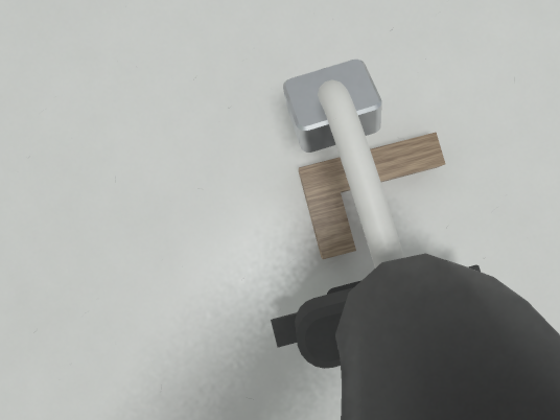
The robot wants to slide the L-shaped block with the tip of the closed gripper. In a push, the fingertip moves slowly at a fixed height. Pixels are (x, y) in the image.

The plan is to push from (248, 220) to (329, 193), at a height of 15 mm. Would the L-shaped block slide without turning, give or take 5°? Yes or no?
Yes
